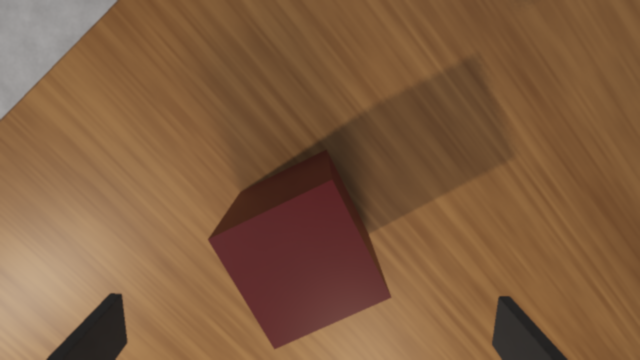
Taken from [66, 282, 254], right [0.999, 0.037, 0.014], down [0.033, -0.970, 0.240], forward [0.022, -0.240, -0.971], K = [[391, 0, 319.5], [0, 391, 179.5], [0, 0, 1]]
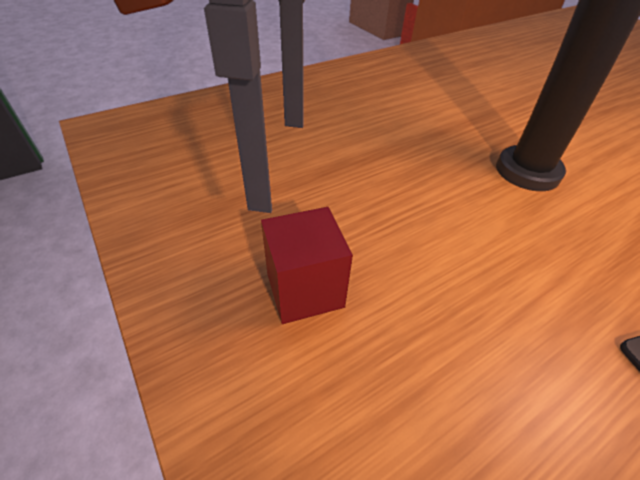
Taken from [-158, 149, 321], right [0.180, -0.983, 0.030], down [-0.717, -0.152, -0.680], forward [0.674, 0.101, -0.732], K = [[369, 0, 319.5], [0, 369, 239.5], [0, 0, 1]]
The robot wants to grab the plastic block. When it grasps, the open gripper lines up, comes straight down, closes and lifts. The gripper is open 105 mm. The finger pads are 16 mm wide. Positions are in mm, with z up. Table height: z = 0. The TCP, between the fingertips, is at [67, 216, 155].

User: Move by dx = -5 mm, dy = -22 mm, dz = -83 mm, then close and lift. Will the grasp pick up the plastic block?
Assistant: Yes

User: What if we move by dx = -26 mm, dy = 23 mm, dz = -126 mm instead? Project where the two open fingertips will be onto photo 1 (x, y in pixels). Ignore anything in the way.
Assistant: [178, 155] and [359, 157]

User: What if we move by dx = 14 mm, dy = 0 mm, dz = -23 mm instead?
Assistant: [198, 278] and [502, 281]

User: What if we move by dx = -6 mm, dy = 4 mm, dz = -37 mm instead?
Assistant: [155, 251] and [435, 253]
